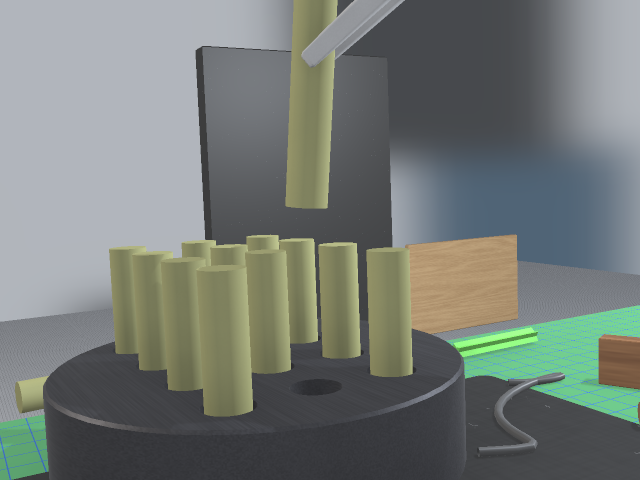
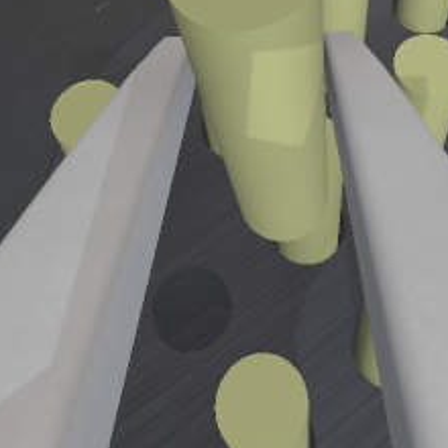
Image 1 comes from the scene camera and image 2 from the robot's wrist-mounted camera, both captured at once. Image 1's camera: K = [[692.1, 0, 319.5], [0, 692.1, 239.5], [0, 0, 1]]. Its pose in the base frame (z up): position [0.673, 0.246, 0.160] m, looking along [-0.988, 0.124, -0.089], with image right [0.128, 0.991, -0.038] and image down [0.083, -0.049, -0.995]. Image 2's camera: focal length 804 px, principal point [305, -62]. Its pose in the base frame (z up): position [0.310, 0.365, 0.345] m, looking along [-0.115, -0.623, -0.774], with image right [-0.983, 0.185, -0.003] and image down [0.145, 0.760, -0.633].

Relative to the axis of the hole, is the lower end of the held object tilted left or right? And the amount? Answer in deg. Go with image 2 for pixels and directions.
right, 3°
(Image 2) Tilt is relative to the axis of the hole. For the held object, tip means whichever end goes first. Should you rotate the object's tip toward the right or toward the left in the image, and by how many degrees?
Toward the left, 3°
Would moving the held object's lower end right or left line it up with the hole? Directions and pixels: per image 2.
left
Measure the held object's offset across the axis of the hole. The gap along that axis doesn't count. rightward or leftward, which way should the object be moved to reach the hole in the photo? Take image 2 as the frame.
leftward
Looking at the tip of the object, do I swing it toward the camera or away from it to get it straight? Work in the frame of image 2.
Toward
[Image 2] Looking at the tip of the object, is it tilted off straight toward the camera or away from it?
Away
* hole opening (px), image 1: [315, 386]
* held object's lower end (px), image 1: [306, 206]
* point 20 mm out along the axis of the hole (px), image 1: [314, 347]
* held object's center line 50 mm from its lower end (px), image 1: [310, 112]
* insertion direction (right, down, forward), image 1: [0.04, 1.00, 0.09]
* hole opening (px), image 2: [191, 308]
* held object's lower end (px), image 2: [283, 195]
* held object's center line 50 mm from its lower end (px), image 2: [270, 121]
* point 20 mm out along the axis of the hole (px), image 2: [184, 290]
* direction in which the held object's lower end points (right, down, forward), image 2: [0.03, 0.56, 0.83]
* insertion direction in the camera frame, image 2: [0.00, 0.63, 0.77]
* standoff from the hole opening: 89.5 mm
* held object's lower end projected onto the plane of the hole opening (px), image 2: [289, 296]
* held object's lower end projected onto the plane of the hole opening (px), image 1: [312, 369]
